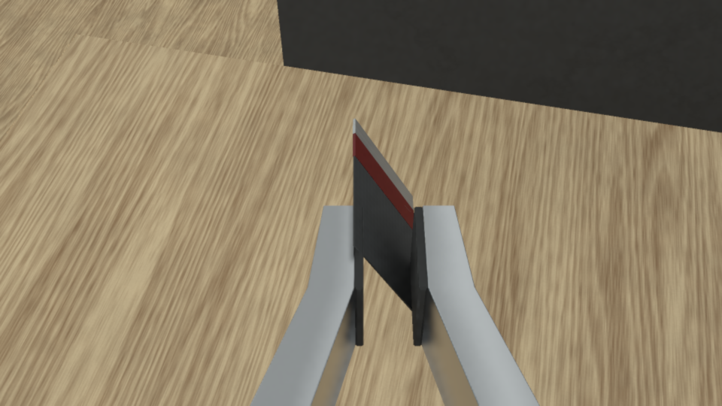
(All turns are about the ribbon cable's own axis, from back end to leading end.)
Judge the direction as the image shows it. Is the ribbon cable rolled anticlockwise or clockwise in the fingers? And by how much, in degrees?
28° anticlockwise
